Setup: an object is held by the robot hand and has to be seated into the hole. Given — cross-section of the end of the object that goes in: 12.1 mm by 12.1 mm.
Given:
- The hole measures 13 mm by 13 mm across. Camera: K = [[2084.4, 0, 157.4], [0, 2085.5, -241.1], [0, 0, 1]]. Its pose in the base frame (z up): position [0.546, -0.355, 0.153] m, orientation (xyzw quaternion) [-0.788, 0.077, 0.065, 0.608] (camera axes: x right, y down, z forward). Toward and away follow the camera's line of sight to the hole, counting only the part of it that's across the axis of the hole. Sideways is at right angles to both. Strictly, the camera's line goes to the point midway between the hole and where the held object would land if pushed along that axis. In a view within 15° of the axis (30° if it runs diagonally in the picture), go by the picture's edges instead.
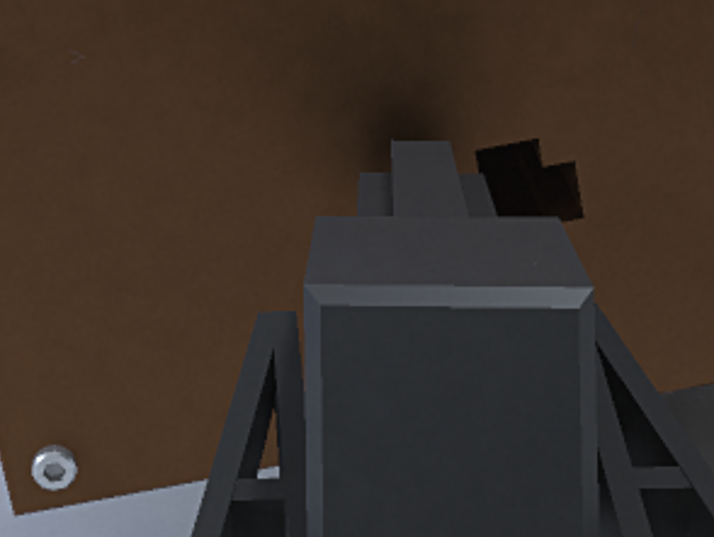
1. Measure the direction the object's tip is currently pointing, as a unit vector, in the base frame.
[0.09, 0.94, -0.32]
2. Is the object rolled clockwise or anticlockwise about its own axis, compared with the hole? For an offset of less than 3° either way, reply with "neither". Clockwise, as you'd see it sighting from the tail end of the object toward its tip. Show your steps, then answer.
Across its tip, its midline runs from (359, 201) to (483, 202)
Matched to the hole, that would run from (360, 212) to (482, 191)
So it's rolled about 10° clockwise
Answer: Clockwise
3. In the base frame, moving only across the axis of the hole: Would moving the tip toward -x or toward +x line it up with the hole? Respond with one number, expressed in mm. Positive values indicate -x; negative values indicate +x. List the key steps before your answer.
Move to the right ≈ 8.9 mm, along [0.99, -0.02, 0.16]
Move further from the camera ≈ 5.6 mm, along [0.16, 0.00, -0.99]
x: 8.9 × 0.99 + 5.6 × 0.16 = 9.7 mm
Answer: -9.7
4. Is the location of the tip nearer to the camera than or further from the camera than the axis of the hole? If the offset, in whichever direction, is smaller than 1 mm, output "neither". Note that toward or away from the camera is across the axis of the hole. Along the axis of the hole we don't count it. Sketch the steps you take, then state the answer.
Tip at (421, 202), hole at (516, 201)
Gap along the axis ≈ 4.2 mm
Pushed straight in, it lands at (415, 183)
Its miss has a component of 50.8 px nearer to the camera
Scale that way ≈ 9.0 px/mm
Offset = 50.8 / 9.0 = 5.6 mm
Answer: Nearer
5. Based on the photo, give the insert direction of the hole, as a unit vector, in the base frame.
[0.02, 1.00, 0.00]
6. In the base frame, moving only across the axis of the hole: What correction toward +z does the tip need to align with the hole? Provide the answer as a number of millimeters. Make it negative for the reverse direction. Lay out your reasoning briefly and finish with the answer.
Move to the right ≈ 8.9 mm, along [0.99, -0.02, 0.16]
Move further from the camera ≈ 5.6 mm, along [0.16, 0.00, -0.99]
z: 8.9 × 0.16 + 5.6 × -0.99 = -4.1 mm
Answer: -4.1
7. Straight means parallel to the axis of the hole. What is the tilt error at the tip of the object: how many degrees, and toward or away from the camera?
19° away from the camera
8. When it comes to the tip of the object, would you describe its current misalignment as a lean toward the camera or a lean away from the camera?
Away
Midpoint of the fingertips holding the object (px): (426, 335)
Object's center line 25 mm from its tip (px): (427, 248)
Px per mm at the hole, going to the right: 9.9
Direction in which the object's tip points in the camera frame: [0.11, 0.05, 0.99]
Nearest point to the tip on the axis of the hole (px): (524, 221)
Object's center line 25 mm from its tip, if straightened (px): (463, 333)
